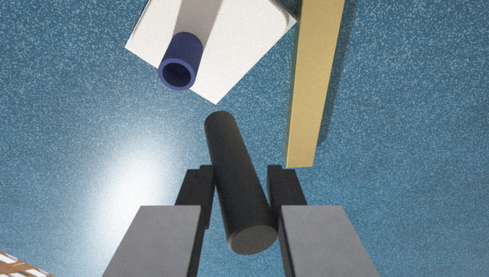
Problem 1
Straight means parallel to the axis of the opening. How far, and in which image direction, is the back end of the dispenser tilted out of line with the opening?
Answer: 11° to the right

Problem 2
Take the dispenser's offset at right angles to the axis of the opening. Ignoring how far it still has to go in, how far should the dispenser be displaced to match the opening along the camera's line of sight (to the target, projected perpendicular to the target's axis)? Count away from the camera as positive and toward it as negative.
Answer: -5.4 mm

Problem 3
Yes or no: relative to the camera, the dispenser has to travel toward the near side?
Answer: Yes

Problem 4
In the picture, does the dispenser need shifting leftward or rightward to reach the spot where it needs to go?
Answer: It needs shifting leftward.

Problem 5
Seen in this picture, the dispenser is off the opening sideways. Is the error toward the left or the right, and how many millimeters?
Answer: Toward the right, 29.4 mm

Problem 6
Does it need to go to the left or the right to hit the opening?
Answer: left

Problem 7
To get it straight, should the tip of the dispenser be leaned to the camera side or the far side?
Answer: Lean it 16° to the camera side.

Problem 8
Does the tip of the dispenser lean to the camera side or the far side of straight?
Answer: It leans to the far side, by 16°.
